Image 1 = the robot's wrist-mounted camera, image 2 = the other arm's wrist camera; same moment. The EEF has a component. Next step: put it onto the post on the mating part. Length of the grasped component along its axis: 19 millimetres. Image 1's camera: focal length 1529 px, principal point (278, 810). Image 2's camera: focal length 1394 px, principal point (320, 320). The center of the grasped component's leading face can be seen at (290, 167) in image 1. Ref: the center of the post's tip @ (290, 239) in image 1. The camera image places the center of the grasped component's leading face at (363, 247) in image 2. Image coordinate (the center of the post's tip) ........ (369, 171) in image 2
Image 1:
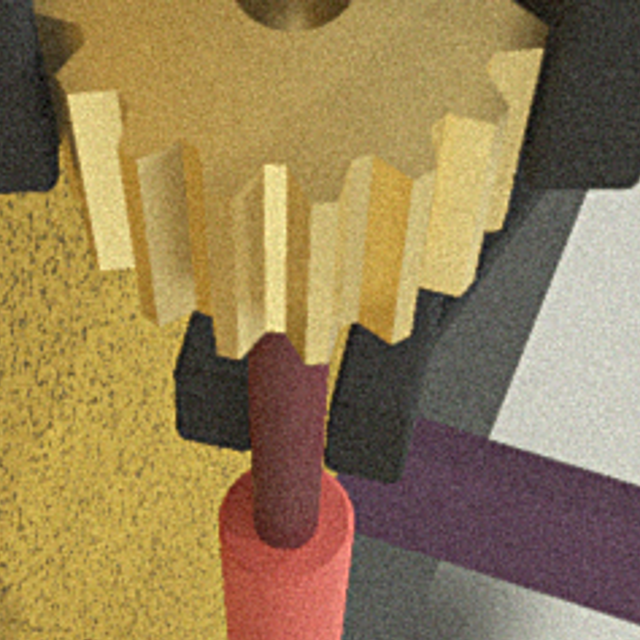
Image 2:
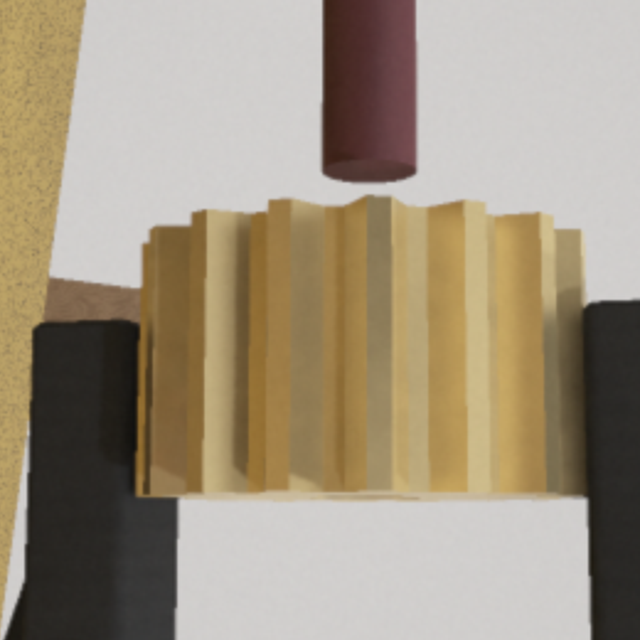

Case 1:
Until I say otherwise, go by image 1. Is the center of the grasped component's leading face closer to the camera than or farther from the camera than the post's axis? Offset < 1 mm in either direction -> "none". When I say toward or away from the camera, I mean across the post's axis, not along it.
Farther

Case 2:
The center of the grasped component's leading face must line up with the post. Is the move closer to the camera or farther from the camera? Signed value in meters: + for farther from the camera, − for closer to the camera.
-0.0019
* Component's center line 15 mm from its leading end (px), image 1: (292, 21)
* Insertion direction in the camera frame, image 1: [0.00, 0.24, 0.97]
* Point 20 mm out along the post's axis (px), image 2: (370, 428)
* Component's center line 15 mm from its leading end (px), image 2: (363, 445)
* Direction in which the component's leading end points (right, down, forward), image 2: [0.00, -0.99, 0.15]
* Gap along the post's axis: 0.0064 m
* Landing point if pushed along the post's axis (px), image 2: (362, 165)
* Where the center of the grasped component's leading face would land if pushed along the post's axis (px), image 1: (289, 218)

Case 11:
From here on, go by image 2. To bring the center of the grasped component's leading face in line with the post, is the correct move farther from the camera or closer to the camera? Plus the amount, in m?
Farther, 0.0018 m

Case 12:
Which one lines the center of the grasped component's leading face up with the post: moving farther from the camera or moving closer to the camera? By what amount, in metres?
Farther, 0.0018 m
